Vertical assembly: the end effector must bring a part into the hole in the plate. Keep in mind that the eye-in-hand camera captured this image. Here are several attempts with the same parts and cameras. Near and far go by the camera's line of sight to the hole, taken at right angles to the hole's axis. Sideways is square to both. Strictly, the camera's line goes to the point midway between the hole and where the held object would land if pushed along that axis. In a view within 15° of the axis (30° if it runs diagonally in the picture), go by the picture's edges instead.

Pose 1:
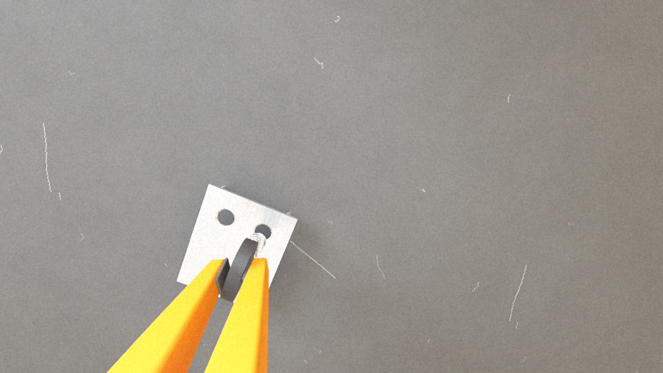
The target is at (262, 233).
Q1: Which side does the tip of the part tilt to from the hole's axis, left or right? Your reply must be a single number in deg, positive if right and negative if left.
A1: 0.0
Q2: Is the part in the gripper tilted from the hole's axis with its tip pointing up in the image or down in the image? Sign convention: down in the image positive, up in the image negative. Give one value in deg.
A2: 0.0
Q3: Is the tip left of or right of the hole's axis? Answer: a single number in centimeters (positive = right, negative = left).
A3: 0.00
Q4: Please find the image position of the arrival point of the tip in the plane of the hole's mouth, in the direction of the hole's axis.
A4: (262, 233)

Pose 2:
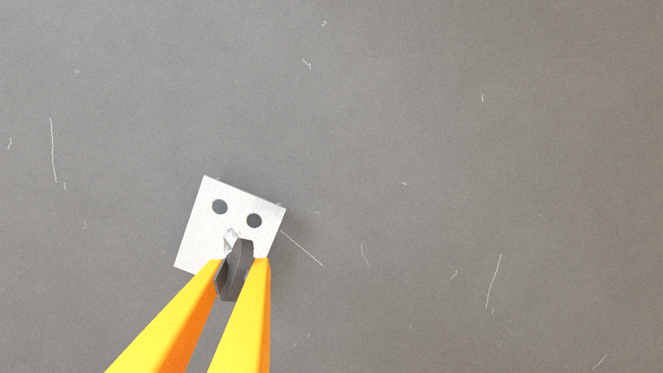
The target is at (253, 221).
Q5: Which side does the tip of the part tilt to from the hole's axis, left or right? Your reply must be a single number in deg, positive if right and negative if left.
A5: -21.4
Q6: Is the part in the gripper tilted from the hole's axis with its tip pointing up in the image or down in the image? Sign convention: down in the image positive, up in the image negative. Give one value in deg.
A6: -7.2
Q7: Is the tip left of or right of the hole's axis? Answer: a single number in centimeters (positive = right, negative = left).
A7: -0.49
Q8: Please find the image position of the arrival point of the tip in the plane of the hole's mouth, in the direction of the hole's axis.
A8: (246, 219)

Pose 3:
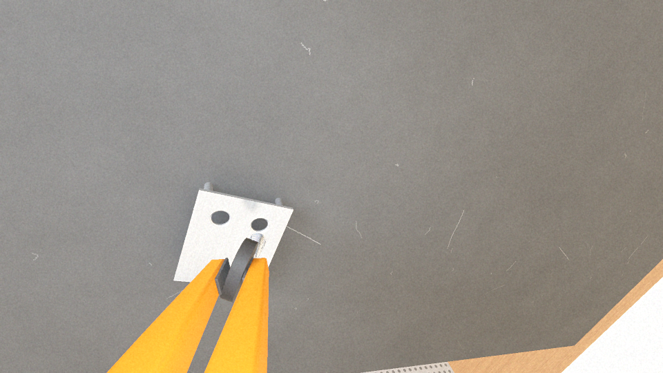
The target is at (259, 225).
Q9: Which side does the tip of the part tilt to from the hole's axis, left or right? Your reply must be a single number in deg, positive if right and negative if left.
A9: 16.8
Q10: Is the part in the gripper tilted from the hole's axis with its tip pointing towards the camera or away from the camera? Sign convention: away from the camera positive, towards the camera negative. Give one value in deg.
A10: 18.5
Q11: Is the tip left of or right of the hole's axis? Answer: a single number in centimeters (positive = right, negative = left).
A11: -0.22
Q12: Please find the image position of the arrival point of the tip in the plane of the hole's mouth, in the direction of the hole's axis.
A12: (255, 222)

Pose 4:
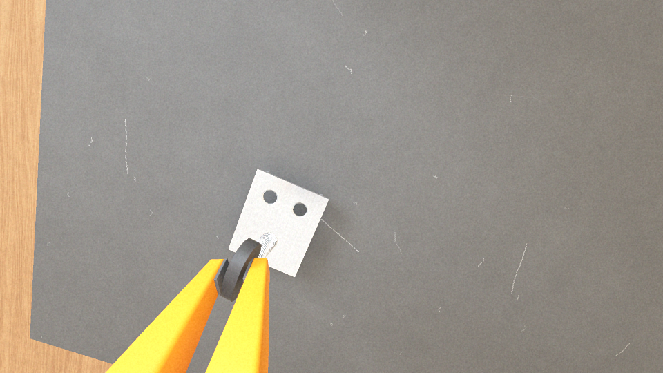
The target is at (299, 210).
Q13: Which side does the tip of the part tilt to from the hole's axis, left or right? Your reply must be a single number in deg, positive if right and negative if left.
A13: 6.3
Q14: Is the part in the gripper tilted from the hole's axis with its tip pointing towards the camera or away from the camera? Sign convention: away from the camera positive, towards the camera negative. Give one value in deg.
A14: -4.5
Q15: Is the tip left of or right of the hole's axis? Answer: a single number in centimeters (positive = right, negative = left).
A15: -0.67
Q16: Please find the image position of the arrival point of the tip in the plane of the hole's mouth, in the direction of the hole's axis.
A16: (288, 211)

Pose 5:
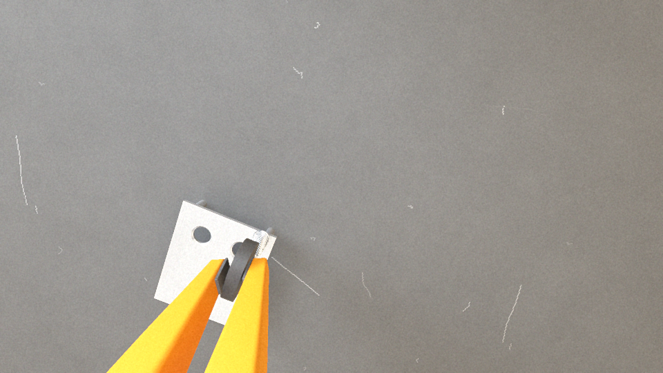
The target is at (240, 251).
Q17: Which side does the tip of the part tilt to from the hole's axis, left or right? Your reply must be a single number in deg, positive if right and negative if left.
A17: 0.5
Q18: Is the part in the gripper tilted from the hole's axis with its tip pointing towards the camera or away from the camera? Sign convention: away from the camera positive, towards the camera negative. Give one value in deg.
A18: -2.3
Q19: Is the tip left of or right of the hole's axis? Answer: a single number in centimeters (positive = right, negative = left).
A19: 0.56
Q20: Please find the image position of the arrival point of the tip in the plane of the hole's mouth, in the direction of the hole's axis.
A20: (261, 237)

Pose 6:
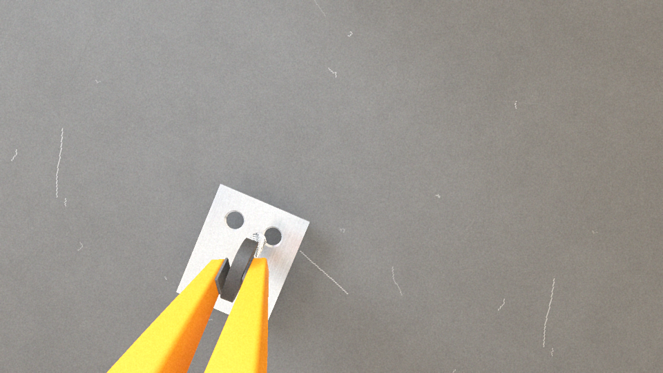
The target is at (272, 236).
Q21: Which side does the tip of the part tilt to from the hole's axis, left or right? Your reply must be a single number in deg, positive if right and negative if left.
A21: -0.1
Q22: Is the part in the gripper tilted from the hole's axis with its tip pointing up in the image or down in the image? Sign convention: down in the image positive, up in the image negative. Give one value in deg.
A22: -11.1
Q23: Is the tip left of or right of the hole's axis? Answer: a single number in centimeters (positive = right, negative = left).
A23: -0.80
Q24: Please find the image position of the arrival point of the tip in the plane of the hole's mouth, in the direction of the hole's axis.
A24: (258, 239)

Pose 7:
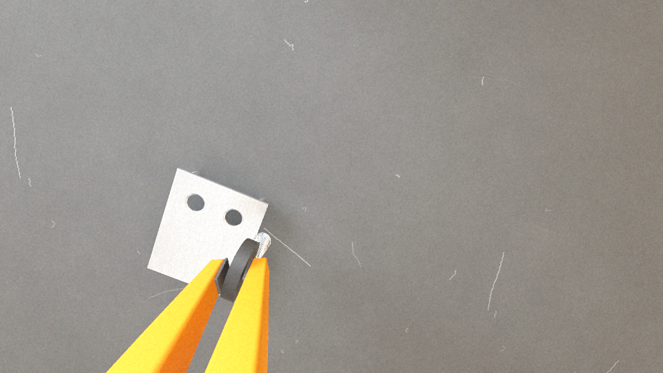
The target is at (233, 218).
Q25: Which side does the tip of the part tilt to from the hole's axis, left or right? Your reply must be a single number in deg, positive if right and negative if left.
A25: 4.3
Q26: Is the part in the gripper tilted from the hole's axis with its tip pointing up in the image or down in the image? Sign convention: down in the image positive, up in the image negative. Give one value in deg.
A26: -0.4
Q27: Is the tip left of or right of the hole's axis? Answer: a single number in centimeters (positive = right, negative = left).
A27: 1.99
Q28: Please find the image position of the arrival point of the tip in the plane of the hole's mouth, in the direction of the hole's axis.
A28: (266, 233)

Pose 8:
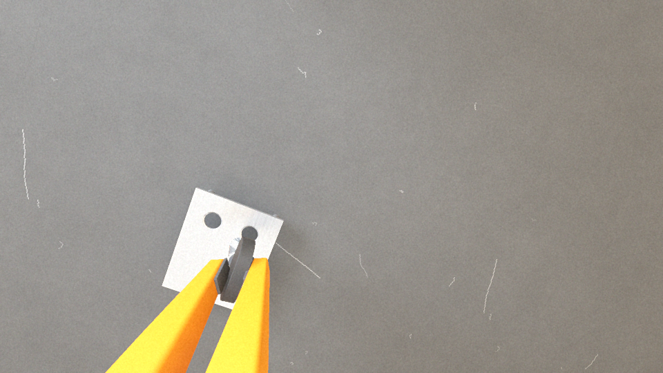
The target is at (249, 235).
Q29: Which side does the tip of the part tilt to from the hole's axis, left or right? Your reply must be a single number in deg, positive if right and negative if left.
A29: -9.7
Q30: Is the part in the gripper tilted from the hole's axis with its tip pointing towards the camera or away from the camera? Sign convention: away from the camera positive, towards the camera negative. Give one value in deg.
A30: 9.4
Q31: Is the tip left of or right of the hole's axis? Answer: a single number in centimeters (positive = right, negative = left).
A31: -0.23
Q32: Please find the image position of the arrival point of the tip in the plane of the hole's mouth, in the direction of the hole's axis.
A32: (244, 235)
